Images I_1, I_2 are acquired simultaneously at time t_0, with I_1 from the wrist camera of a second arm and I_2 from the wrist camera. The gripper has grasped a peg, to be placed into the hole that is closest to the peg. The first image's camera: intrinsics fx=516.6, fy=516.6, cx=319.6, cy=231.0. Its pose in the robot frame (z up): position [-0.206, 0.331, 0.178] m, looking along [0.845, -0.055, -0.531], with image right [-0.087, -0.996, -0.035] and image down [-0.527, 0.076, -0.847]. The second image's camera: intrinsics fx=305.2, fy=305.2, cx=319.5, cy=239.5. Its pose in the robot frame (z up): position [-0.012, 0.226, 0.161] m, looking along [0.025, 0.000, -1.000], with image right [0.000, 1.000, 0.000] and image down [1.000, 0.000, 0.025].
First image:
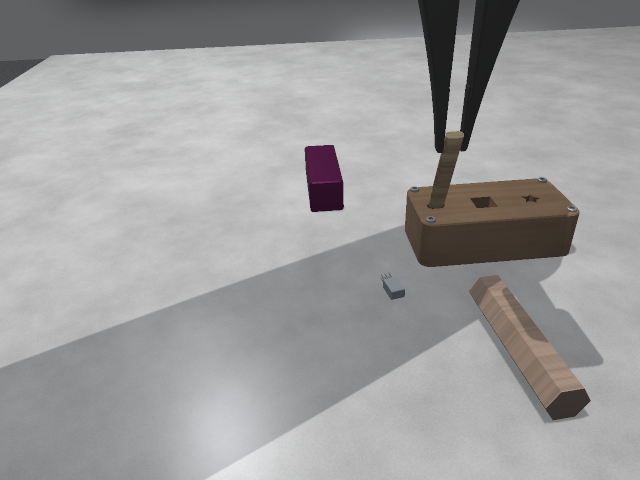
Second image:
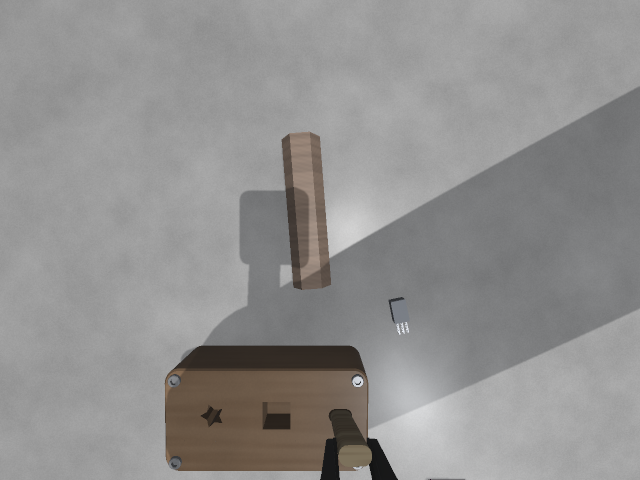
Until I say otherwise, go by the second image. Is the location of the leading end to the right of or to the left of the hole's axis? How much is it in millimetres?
right, 0.1 mm
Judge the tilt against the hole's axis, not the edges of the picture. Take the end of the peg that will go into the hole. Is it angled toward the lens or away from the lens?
Away from the lens
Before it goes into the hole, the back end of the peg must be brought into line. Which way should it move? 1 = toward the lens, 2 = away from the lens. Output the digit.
2
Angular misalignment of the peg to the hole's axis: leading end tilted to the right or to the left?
left
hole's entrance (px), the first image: (435, 205)
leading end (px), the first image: (436, 204)
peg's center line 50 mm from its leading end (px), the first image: (451, 148)
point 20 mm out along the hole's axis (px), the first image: (438, 177)
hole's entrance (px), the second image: (340, 415)
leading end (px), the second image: (340, 416)
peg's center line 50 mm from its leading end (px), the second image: (351, 445)
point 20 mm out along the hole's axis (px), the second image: (343, 444)
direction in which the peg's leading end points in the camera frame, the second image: [-0.01, 0.35, 0.94]
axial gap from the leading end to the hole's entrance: 1.2 mm
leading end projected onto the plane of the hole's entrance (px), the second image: (340, 415)
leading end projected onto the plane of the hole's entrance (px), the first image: (436, 206)
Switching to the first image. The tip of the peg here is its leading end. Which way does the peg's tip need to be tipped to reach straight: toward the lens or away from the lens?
Toward the lens, by 21°.
